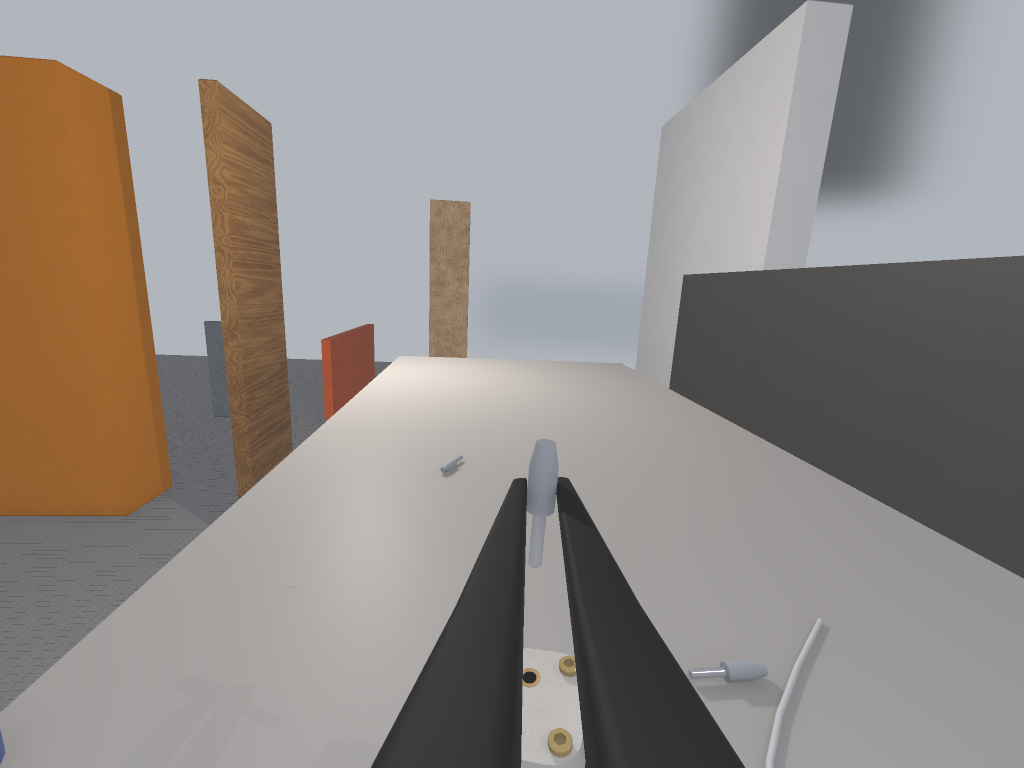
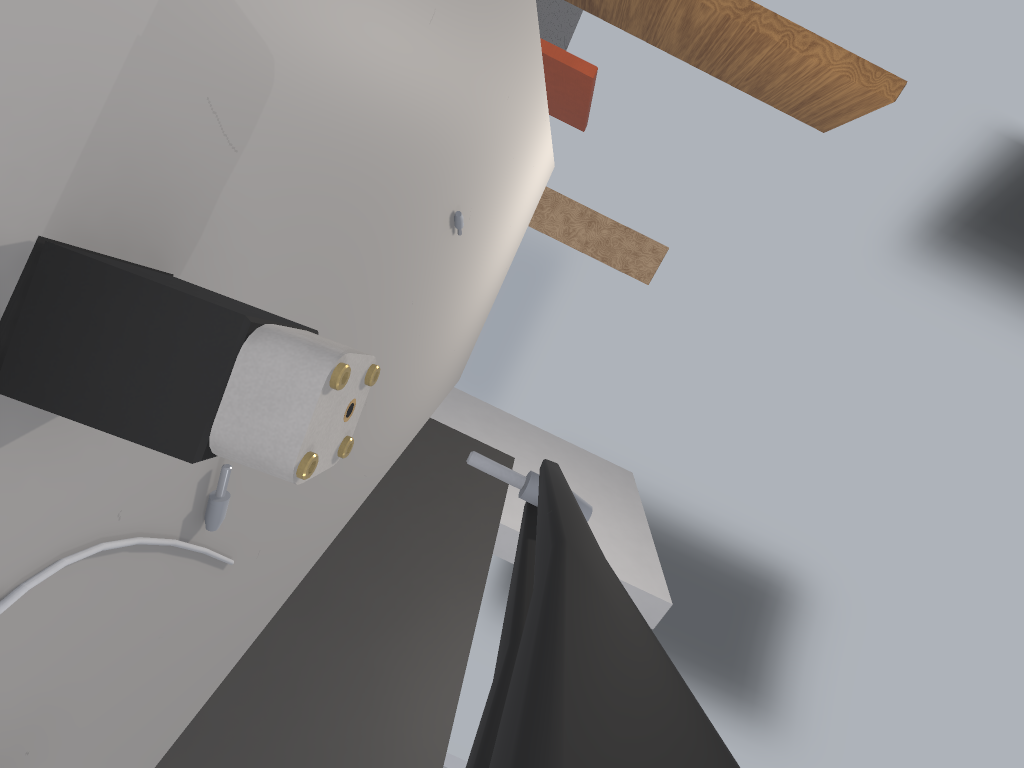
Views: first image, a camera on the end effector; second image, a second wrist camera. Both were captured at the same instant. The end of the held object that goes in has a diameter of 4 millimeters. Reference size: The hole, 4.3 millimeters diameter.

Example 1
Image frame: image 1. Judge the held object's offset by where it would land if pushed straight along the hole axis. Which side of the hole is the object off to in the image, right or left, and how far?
Right, 2.8 mm
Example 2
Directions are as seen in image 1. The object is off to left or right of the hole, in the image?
Right
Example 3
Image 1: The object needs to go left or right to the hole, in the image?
Left
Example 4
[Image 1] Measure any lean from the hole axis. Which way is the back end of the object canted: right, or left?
It's canted right.
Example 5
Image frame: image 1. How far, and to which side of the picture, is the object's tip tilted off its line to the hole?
6.3° to the left
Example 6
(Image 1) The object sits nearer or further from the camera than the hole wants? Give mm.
Further, 5.1 mm.
